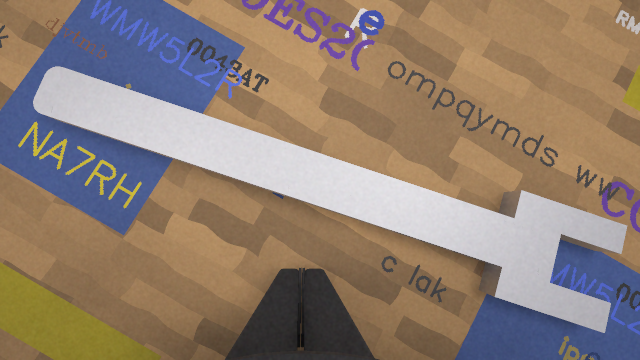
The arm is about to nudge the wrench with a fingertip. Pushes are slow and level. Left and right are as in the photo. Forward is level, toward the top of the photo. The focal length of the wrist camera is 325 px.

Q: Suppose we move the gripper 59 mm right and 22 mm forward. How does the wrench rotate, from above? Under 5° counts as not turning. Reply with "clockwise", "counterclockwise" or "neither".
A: counterclockwise
